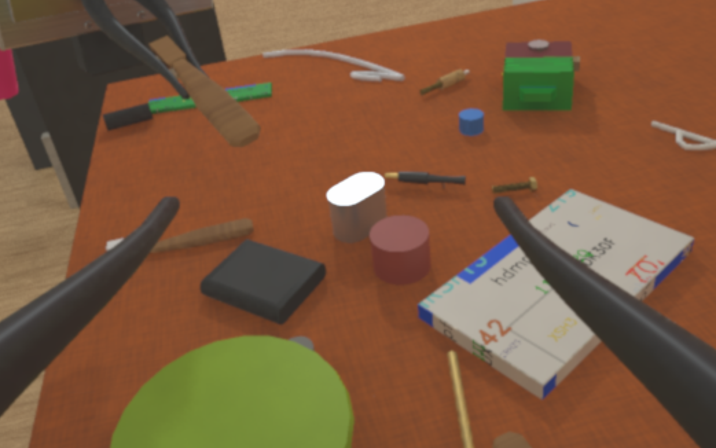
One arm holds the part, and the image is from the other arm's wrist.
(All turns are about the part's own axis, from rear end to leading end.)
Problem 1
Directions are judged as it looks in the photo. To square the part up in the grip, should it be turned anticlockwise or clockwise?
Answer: clockwise

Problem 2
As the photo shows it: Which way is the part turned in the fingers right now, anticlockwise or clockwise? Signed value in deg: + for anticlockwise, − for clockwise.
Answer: 13.0
